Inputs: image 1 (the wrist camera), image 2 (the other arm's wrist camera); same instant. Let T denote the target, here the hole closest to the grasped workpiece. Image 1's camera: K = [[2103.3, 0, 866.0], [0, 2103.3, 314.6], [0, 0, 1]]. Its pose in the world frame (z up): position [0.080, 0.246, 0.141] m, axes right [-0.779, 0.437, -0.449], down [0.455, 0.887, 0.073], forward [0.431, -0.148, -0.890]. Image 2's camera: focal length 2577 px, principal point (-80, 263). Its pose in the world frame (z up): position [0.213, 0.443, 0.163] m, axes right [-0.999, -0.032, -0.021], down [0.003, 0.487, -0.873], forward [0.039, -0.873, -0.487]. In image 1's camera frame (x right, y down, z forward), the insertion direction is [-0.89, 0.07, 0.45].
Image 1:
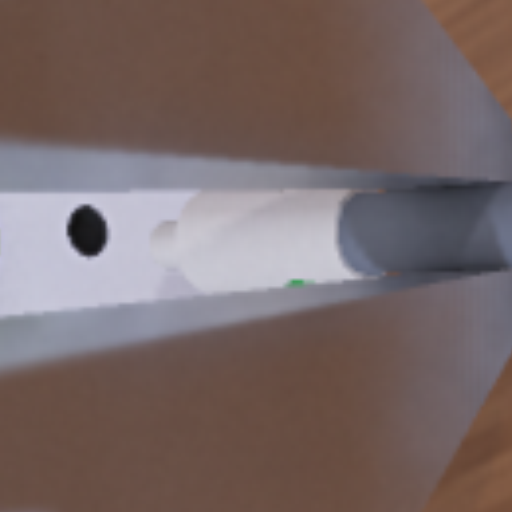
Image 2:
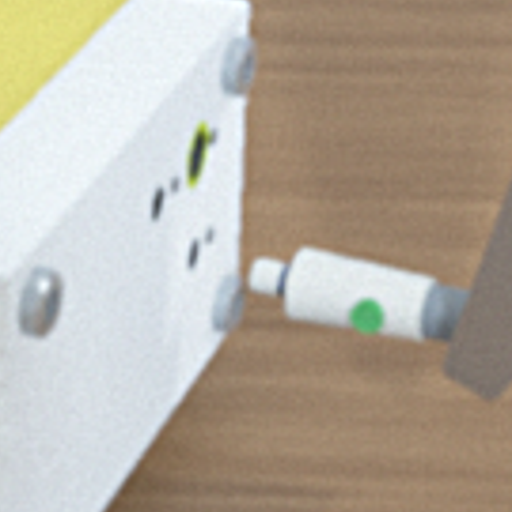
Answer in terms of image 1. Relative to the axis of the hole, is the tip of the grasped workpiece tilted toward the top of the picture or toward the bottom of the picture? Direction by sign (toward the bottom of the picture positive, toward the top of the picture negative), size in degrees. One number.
-2

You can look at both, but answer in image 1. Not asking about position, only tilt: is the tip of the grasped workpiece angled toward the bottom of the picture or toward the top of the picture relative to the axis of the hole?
Up
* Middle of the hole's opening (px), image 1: (87, 231)
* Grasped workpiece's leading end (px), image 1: (166, 245)
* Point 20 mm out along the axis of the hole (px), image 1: (286, 206)
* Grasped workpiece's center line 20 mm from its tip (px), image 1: (373, 233)
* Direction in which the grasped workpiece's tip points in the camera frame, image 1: [-0.89, 0.03, 0.46]
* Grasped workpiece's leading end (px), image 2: (256, 274)
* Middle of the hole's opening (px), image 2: (193, 253)
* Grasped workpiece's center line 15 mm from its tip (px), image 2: (387, 302)
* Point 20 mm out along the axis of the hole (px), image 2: (368, 288)
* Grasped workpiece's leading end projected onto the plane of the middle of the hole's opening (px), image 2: (188, 261)
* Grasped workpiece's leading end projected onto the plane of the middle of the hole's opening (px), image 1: (91, 254)

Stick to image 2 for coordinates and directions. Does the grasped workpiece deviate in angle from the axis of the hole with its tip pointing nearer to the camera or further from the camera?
Further
